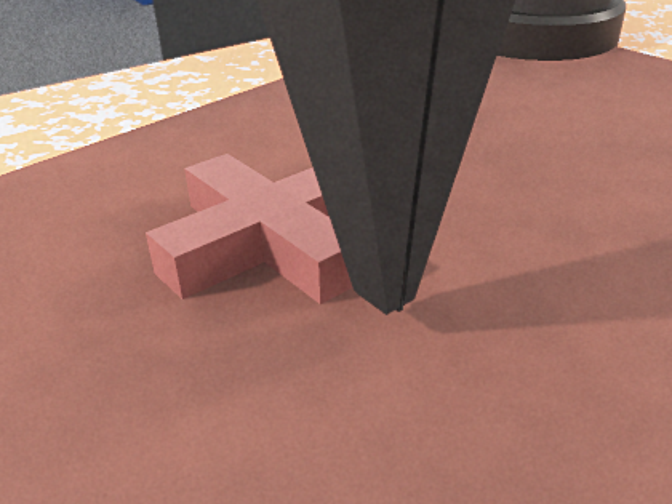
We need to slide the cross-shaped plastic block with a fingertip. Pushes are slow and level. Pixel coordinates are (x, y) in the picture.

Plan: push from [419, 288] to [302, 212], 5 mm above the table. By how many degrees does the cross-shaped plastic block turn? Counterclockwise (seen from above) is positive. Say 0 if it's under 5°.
17
